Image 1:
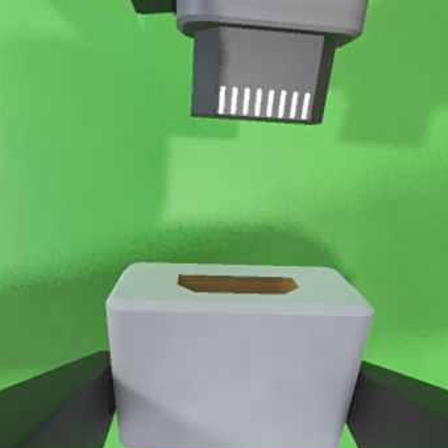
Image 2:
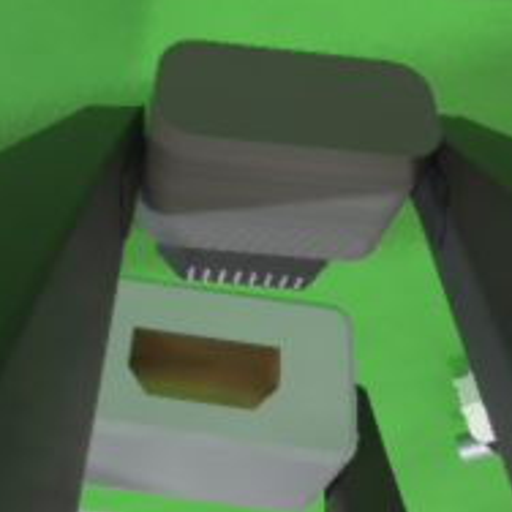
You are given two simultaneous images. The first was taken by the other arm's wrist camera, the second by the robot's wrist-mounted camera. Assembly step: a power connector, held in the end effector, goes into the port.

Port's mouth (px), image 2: [204, 368]
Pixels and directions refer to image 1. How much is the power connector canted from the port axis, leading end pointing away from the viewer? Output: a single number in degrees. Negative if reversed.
0
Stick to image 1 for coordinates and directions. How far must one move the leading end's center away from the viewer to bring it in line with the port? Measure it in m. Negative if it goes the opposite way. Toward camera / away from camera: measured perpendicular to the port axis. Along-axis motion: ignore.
-0.0055
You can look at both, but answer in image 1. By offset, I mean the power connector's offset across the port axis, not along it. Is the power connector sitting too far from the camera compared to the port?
Yes
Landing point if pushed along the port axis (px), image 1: [243, 275]
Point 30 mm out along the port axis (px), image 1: [250, 108]
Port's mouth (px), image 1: [237, 284]
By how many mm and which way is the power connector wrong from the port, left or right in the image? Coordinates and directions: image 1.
1.1 mm right
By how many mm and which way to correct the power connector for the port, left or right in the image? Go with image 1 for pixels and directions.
1.1 mm left
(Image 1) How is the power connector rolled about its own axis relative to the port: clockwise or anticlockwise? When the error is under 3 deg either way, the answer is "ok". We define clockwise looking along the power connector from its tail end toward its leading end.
Anticlockwise
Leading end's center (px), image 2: [241, 252]
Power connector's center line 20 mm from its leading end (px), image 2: [271, 171]
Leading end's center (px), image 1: [256, 120]
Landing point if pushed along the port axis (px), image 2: [218, 335]
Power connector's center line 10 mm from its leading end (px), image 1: [264, 50]
